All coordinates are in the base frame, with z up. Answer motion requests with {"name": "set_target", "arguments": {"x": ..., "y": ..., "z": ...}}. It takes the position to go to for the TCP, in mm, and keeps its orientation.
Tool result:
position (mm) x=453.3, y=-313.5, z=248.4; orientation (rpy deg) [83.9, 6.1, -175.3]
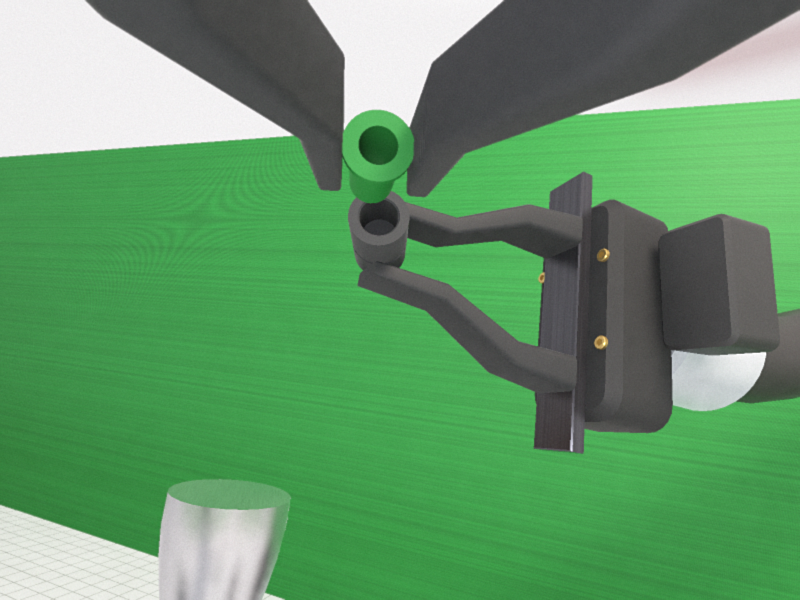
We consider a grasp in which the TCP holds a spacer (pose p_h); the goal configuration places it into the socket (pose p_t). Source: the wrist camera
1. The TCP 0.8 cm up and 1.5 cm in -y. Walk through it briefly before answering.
Now at x=453.3, y=-313.5, z=248.4
Move by x=0.0, y=-15.0, z=8.0
x: 453.3 + 0.0 = 453.3
y: -313.5 - 15.0 = -328.5
z: 248.4 + 8.0 = 256.4
Final answer: {"name": "set_target", "arguments": {"x": 453.3, "y": -328.5, "z": 256.4}}
